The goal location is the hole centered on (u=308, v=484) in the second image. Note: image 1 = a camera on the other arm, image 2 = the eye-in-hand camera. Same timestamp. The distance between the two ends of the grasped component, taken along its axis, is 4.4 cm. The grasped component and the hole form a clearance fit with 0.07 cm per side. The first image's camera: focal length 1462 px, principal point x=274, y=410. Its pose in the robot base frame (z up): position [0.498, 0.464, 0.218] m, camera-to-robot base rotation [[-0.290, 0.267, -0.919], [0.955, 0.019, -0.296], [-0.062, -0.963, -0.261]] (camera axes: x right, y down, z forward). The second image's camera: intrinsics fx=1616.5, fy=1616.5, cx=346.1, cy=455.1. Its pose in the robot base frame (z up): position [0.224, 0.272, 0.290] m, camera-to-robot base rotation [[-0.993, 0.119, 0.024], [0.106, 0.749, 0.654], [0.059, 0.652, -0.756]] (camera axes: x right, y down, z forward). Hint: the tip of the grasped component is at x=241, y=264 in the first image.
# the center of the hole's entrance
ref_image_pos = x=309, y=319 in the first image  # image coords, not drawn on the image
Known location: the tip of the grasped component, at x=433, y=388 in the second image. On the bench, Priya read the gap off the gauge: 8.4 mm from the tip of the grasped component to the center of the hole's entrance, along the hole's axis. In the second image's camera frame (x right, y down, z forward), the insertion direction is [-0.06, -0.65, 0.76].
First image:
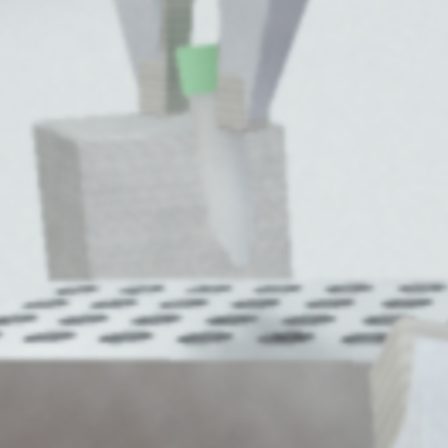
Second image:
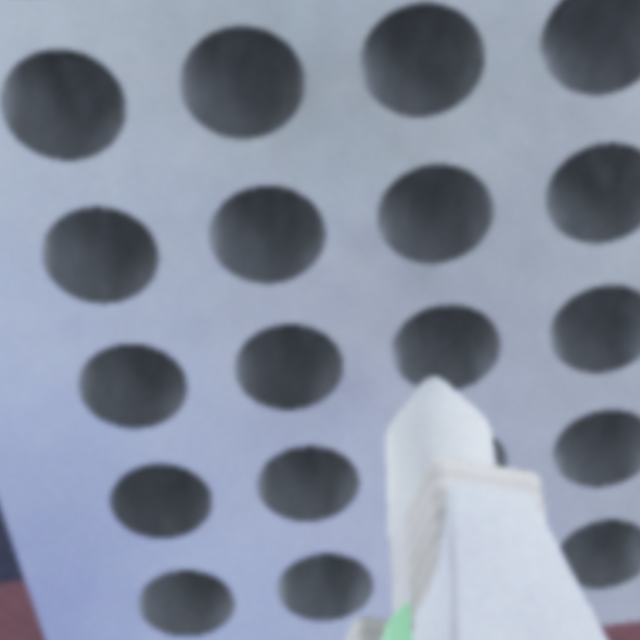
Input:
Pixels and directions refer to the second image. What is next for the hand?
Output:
Tilt the grasped component's tail end 3° right and 5° farther from the camera, pivoting on its tip. Shift the grasped component 13.5 mm left and 18.0 mm farther from the camera. Then guide it straight in.
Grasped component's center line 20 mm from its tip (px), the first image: x=225, y=167
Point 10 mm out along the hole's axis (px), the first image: x=306, y=268
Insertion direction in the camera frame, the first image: [0.06, 0.96, 0.26]
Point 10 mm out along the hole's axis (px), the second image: x=312, y=549
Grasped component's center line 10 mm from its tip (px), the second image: x=439, y=450
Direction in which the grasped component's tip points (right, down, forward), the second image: [-0.01, -0.59, 0.81]
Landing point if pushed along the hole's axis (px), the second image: x=425, y=335
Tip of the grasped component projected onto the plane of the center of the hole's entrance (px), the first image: x=243, y=305
